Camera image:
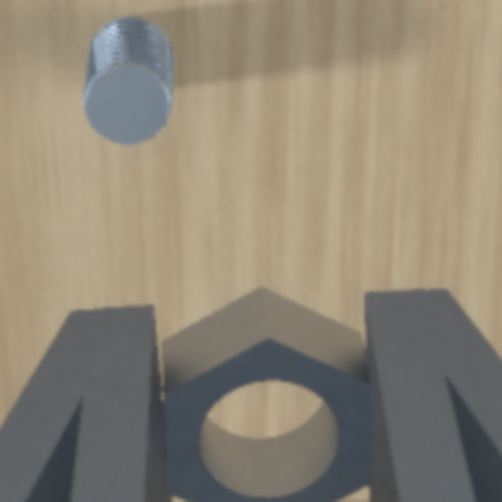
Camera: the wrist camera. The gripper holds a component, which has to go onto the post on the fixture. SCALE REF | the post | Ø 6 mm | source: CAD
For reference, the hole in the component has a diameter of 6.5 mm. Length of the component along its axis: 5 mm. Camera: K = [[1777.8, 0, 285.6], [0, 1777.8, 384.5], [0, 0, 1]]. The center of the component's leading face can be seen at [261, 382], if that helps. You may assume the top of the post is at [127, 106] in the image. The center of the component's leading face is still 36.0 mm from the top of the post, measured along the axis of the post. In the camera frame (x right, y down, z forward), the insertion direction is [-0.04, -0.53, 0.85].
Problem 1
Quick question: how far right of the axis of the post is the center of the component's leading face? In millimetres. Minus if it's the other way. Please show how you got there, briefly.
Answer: Leading end at [261, 382], post at [127, 106]
Gap along the axis ≈ 36.0 mm
Pushed straight on, it lands at [245, 95]
Its miss has a component of 117.7 px right
Scale that way ≈ 15.17 px/mm
Offset = 117.7 / 15.17 = 7.8 mm
Answer: +7.8

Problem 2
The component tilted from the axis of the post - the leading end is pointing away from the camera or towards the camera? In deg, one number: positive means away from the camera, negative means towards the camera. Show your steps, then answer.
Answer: If it were straight, the component would be seen about 32° from end-on
It's seen about 32° from end-on
Its rear end leans 32 - 32 = 0°
Answer: 0

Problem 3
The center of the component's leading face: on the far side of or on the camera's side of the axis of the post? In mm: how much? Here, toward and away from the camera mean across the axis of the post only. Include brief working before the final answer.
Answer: Leading end at [261, 382], post at [127, 106]
Gap along the axis ≈ 36.0 mm
Pushed straight on, it lands at [245, 95]
Its miss has a component of 14.1 px towards the camera
Scale that way ≈ 14.12 px/mm
Offset = 14.1 / 14.12 = 1.0 mm
Answer: 1.0 mm to the camera's side

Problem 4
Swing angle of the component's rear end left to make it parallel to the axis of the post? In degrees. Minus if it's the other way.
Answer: +2
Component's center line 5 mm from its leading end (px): [269, 439]
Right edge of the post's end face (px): [171, 107]
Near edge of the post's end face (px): [127, 64]
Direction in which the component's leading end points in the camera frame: [-0.08, -0.53, 0.85]
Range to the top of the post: 11.9 cm
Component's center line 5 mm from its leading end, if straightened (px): [264, 439]
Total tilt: 2 degrees
